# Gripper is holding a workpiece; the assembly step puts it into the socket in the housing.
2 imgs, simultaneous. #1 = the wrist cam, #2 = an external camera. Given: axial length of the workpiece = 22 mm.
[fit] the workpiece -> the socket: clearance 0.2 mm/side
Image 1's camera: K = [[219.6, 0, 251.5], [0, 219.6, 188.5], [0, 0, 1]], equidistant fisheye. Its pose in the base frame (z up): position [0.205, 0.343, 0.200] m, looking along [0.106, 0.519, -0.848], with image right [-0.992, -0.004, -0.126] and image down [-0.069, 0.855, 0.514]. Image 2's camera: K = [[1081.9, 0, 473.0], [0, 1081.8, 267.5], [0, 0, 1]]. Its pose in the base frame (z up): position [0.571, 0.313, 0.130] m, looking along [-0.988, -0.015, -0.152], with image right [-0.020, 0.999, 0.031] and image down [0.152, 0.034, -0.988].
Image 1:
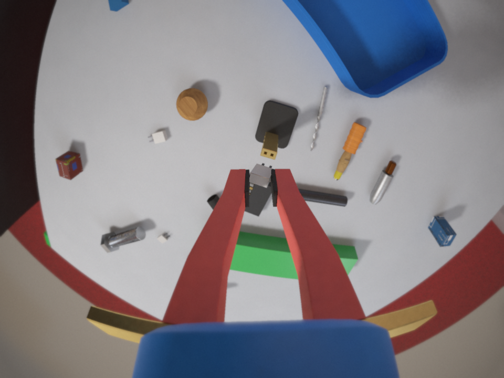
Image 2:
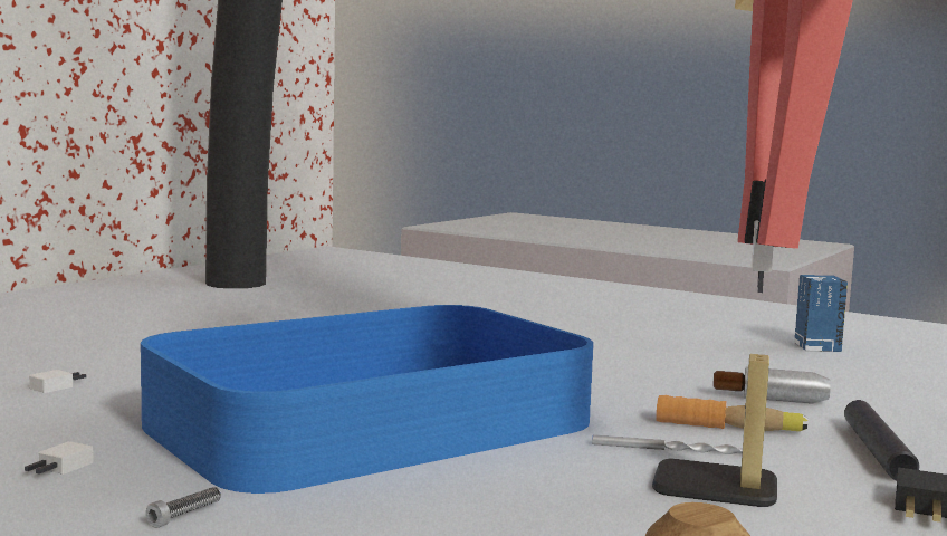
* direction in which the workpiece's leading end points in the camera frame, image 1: [0.27, -0.46, 0.84]
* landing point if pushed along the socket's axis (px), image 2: x=754, y=357
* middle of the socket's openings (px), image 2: x=759, y=357
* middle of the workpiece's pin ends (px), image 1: x=267, y=165
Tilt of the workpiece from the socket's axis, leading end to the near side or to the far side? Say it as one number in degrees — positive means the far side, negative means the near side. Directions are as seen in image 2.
9
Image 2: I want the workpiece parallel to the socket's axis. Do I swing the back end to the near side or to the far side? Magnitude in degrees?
9° to the far side
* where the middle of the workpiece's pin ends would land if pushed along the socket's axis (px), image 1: x=269, y=152
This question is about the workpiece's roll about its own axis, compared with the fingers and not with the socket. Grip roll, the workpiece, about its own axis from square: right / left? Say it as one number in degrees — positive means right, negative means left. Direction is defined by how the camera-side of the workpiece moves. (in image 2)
-14
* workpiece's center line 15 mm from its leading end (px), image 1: x=261, y=174
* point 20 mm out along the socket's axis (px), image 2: x=763, y=299
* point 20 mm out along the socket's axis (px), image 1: x=266, y=165
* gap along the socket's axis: 23.4 mm
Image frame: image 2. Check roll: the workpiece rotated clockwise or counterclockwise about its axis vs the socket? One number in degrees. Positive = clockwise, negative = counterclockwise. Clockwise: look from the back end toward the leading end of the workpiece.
-3
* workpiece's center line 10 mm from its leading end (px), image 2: x=761, y=261
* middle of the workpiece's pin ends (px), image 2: x=759, y=289
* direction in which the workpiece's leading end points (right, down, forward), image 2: [0.01, 0.95, 0.30]
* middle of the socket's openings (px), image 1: x=268, y=154
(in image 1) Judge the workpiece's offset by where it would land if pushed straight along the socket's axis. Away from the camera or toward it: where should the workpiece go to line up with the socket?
Away from it
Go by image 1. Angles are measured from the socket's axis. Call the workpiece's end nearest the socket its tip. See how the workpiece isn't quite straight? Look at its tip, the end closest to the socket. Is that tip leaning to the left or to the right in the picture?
Right
